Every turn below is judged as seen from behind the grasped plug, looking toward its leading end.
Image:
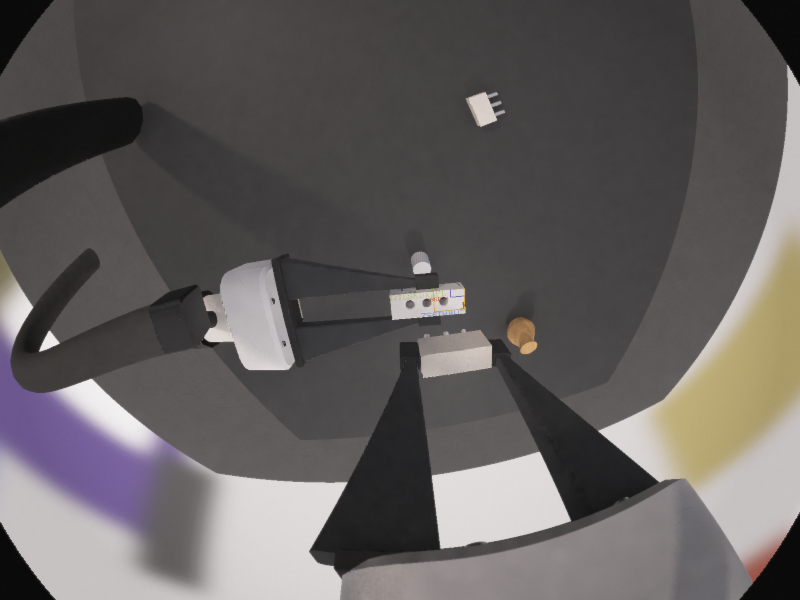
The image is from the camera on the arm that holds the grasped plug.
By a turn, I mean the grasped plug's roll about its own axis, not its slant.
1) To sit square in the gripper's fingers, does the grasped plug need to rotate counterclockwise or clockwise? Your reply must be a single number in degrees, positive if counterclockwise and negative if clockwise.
-7
